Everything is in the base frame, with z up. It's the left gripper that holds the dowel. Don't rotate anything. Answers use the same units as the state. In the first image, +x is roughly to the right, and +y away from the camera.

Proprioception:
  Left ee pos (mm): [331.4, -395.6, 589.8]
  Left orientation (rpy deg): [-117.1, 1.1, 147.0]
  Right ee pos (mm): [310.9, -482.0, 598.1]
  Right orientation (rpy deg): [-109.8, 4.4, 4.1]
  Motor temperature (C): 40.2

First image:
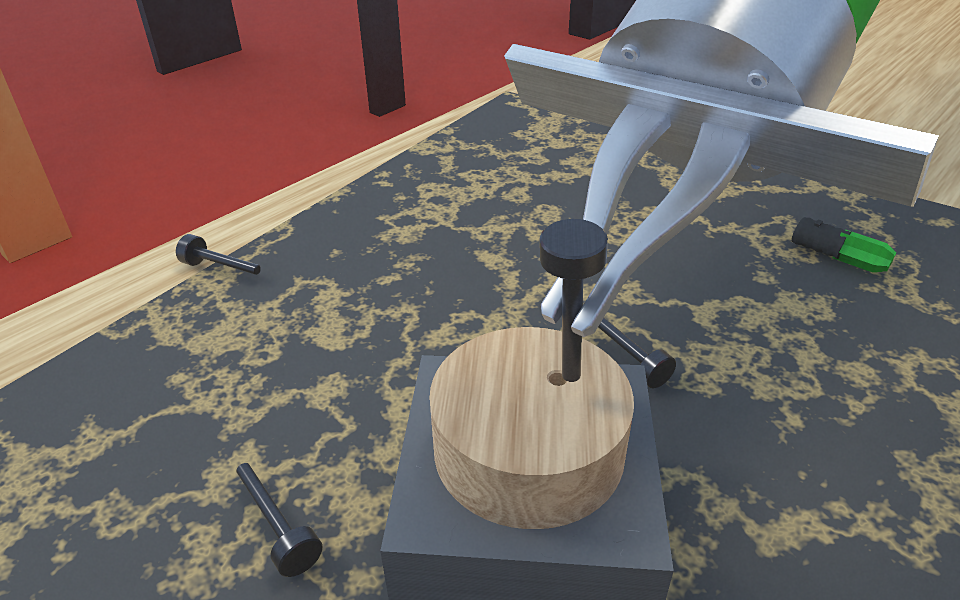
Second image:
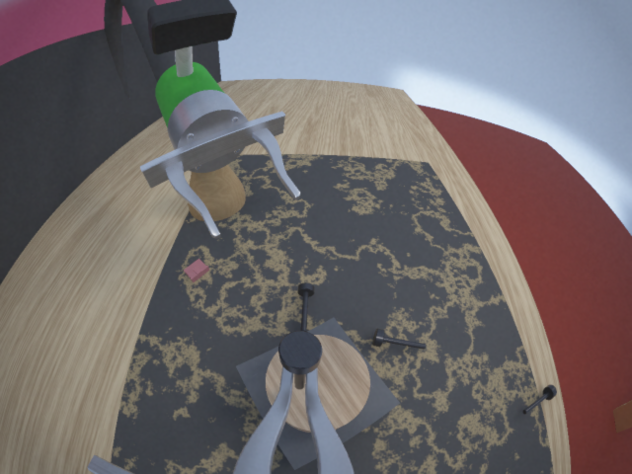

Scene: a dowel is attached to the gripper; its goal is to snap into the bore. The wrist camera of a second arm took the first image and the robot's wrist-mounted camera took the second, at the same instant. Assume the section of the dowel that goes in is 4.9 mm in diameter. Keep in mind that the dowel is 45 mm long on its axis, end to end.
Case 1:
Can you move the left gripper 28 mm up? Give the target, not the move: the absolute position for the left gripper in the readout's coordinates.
[331.4, -395.6, 617.8]
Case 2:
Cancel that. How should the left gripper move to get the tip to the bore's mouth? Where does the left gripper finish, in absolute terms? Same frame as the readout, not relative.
[328.4, -388.0, 581.5]
